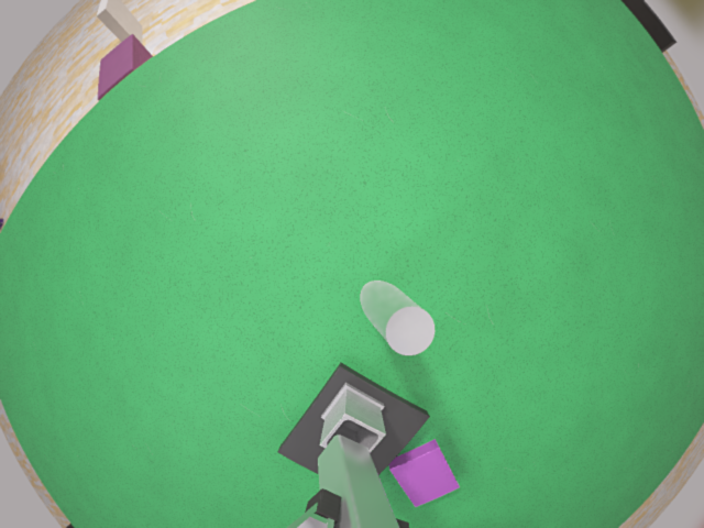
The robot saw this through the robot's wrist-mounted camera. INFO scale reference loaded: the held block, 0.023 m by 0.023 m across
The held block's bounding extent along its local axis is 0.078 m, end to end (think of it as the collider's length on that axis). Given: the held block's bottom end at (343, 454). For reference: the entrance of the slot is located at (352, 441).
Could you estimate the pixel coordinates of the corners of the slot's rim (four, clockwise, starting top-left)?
(346, 417), (381, 435), (358, 461), (324, 445)
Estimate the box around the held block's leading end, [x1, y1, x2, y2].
[318, 434, 368, 472]
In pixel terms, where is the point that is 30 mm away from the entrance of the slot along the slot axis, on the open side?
(352, 472)
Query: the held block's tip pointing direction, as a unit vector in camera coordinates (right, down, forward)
[-0.14, 0.07, 0.99]
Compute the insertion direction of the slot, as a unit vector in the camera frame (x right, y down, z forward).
[0.00, 0.02, 1.00]
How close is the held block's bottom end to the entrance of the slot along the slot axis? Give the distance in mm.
5.3 mm
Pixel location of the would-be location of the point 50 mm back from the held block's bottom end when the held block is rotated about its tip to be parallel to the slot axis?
(339, 516)
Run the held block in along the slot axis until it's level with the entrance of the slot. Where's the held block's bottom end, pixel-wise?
(343, 449)
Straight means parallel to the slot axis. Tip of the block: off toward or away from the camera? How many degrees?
Away, 3°
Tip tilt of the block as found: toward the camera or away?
As found, the tip is tilted 3° away from the camera.
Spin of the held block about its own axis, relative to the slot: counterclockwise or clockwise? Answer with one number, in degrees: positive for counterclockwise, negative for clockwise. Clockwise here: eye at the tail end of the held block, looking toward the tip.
0
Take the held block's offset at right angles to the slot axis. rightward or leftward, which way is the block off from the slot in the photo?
leftward
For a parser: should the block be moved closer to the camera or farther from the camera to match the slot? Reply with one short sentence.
It should be moved closer to the camera.
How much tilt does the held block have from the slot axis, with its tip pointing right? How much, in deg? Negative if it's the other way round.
-8
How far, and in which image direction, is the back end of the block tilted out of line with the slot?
8° to the right
